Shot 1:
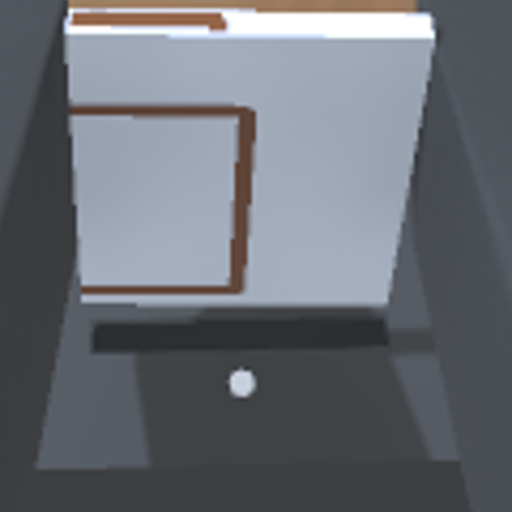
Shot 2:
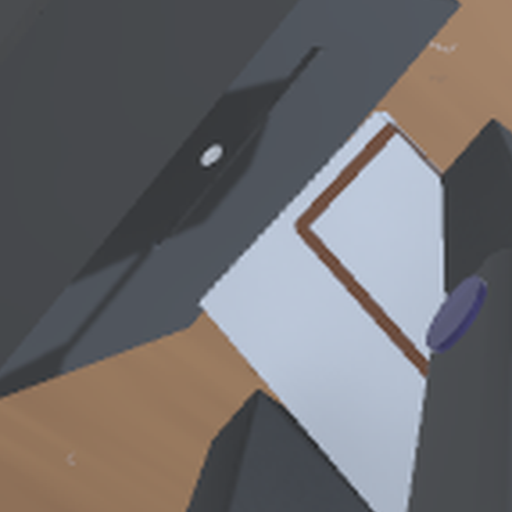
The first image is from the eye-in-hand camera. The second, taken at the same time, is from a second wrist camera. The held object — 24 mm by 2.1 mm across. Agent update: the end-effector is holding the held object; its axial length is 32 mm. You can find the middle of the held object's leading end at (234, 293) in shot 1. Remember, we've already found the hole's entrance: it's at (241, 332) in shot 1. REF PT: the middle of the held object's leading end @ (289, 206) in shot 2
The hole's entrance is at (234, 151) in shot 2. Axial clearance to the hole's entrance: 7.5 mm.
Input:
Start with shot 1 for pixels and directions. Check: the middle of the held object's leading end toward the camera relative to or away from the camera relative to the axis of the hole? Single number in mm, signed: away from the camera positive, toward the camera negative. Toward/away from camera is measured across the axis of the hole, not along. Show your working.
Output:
Shot 1: leading end at (234, 293), hole at (241, 332)
Shot 2: leading end at (289, 206), hole at (234, 151)
Let g be the gap along the axis, d the offset away from shot 1's camera, and s the offset to the right in shot 1
s ≈ -0.4 mm
In shot 1 it looks 2.9 mm out along the axis: 0.47 g + 0.88 d = 2.9
In shot 2 it looks 6.9 mm out along the axis: 0.95 g + 0.29 d + 0.12 s = 6.9
Solving: g = 7.5 mm, d = -0.7 mm
So: -0.7
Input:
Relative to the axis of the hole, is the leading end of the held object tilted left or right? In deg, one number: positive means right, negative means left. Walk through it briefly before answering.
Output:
Leading end at (234, 293)
30 mm back along its center line: (250, 42)
If it were straight, that would be at (229, 51)
The difference has a component of 20.9 px right
At about 15.17 px/mm, that's 20.9 / 15.17 = 1.4 mm
Its rear end leans asin(1.4 / 30) = 3° that way, so its leading end points left
So: -3
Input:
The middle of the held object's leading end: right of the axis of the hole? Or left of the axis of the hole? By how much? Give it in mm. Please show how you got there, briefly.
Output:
Leading end at (234, 293), hole at (241, 332)
Gap along the axis ≈ 7.5 mm
Pushed straight in, it lands at (236, 341)
Its miss has a component of 5.4 px left
Scale that way ≈ 12.06 px/mm
Offset = 5.4 / 12.06 = 0.4 mm
So: Left, 0.4 mm
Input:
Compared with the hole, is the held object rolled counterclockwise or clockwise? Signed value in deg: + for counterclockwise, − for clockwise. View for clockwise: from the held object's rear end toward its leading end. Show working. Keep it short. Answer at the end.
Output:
Across its leading end, its midline runs from (82, 292) to (385, 294)
Matched to the hole, that would run from (82, 292) to (385, 294)
So it's rolled about 0°
So: 0
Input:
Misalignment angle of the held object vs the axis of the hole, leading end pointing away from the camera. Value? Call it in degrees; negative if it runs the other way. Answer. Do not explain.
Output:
-1
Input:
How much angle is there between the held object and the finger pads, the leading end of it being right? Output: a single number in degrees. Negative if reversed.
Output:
-3
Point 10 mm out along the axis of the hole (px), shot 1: (240, 267)
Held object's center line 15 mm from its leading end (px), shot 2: (404, 335)
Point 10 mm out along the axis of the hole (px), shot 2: (309, 229)
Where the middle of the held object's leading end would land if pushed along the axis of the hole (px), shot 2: (233, 147)
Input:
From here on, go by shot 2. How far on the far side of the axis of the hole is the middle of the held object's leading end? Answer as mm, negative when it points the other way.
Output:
-0.9
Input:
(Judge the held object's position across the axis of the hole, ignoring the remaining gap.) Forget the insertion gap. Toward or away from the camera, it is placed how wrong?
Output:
Too much toward the camera
